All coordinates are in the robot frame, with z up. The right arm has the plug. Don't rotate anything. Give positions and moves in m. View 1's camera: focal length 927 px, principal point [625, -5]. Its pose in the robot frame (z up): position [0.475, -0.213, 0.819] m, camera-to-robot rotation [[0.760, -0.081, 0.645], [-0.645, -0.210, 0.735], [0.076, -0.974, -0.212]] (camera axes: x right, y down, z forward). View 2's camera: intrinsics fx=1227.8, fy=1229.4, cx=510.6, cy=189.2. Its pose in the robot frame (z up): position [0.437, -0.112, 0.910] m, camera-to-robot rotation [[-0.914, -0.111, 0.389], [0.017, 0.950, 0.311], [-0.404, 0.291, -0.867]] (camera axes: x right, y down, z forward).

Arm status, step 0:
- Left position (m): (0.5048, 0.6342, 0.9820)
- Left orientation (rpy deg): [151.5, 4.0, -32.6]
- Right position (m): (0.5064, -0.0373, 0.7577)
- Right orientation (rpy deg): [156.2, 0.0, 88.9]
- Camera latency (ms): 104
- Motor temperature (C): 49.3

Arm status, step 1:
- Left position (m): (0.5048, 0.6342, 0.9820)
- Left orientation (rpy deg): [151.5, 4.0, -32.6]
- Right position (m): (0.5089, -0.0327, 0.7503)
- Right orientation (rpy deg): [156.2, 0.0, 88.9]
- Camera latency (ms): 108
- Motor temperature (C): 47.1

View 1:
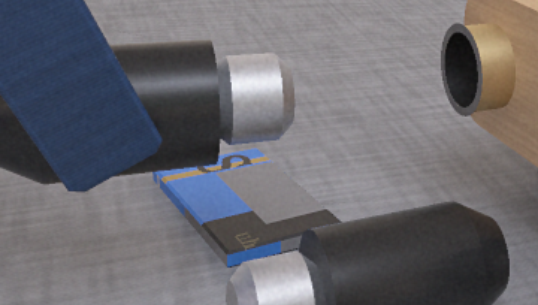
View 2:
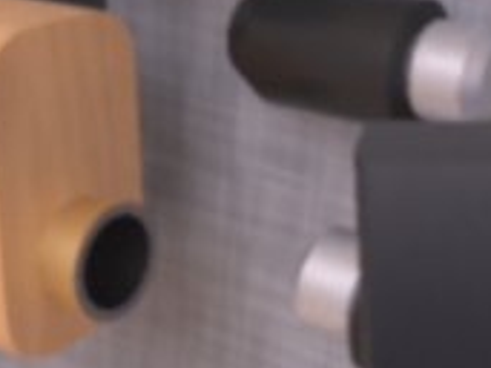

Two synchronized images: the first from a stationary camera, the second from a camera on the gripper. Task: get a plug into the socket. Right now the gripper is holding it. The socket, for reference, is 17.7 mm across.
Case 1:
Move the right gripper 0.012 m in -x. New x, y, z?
(0.4969, -0.0327, 0.7503)
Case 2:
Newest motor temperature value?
47.1 C
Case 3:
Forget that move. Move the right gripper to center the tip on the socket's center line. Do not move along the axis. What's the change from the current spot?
(0.0007, 0.0085, -0.0020)
